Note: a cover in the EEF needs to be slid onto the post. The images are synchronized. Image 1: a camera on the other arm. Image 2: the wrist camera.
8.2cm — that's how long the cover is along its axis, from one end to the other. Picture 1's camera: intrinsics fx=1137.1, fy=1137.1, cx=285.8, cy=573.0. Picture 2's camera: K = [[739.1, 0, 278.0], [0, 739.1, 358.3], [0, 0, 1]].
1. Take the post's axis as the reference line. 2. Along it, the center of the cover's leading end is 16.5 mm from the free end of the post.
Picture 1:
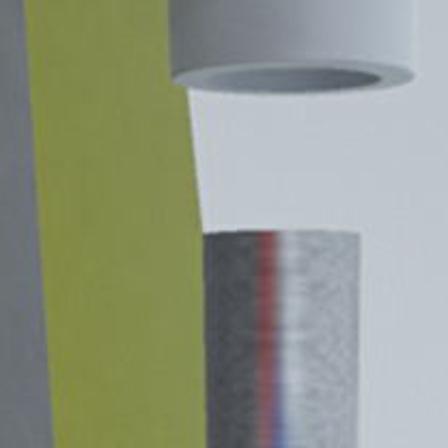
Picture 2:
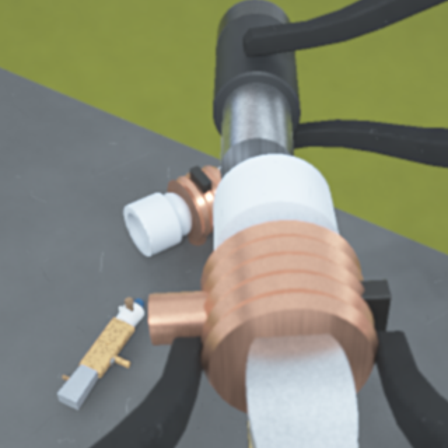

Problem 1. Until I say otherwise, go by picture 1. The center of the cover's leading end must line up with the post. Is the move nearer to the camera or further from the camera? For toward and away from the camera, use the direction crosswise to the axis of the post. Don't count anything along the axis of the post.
further

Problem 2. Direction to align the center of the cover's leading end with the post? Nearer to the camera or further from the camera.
further

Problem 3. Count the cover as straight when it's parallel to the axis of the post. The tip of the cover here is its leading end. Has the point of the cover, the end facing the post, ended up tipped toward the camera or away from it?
Away from it
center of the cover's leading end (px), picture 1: [293, 80]
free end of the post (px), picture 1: [281, 234]
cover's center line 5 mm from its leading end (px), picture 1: [292, 32]
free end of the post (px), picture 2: [257, 171]
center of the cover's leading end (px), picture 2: [272, 205]
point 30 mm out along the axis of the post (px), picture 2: [258, 246]
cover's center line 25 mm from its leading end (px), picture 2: [280, 274]
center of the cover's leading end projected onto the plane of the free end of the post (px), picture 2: [270, 166]
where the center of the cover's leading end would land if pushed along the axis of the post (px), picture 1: [293, 232]
